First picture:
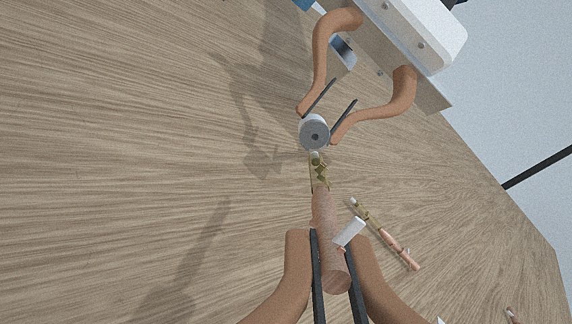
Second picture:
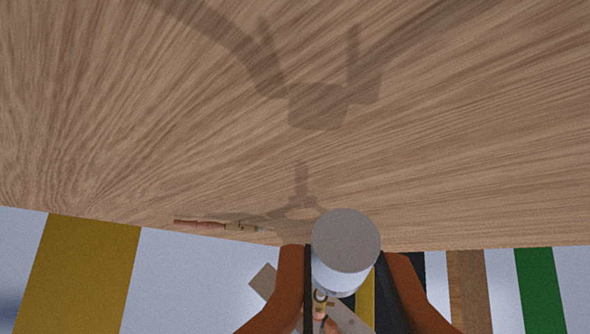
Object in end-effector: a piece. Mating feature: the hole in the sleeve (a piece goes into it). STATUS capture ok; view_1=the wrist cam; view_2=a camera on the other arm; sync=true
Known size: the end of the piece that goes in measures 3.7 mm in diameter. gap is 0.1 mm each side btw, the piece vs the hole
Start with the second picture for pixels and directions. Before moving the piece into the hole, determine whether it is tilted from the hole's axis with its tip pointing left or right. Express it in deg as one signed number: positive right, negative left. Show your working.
Tip at (320, 292)
50 mm back along its center line: (318, 311)
If it were straight, that would be at (314, 316)
The difference has a component of 2.3 px right
At about 1.93 px/mm, that's 2.3 / 1.93 = 1.2 mm
Its tail end leans asin(1.2 / 50) = 1° that way, so its tip points left
=> -1
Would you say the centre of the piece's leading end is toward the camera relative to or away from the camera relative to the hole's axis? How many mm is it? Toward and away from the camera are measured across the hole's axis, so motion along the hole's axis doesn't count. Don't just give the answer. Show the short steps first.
The second picture: tip at (320, 292), hole at (336, 268)
The first picture: tip at (314, 155), hole at (315, 137)
Let g be the gap along the axis, d the offset away from the second picture's camera, and s the offset to the right in the second picture
s ≈ -2.8 mm
In the second picture it looks 11.1 mm out along the axis: 0.32 g - 0.95 d - 0.04 s = 11.1
In the first picture it looks 7.5 mm out along the axis: 0.25 g + 0.69 d + 0.68 s = 7.5
Solving: g = 36.0 mm, d = 0.6 mm
=> Away, 0.6 mm
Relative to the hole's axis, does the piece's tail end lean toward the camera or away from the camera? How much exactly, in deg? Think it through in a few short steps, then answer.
Tip at (320, 292)
50 mm back along its center line: (318, 311)
If it were straight, that would be at (314, 316)
The difference has a component of 6.1 px away from the camera
At about 1.99 px/mm, that's 6.1 / 1.99 = 3.1 mm
Its tail end leans asin(3.1 / 50) = 4° that way, so its tip points toward the camera
=> Away, 4 deg
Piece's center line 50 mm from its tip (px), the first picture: (324, 213)
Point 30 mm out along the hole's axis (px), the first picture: (319, 152)
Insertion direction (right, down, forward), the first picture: [0.02, -0.32, 0.95]
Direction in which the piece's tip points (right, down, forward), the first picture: [0.02, -0.38, 0.92]
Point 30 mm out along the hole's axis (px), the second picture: (328, 292)
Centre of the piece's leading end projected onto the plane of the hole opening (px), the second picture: (328, 263)
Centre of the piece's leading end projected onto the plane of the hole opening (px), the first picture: (310, 135)
